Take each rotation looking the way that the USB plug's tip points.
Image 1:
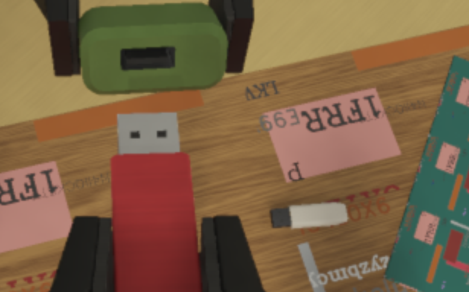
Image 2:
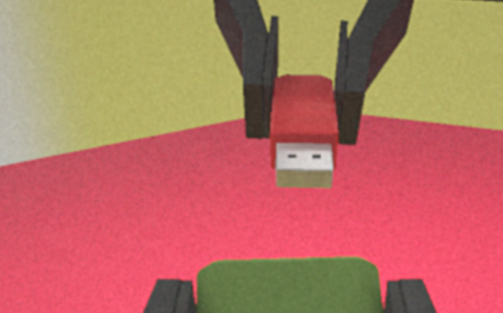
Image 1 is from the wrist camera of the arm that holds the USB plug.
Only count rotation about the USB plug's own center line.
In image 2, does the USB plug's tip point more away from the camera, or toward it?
toward
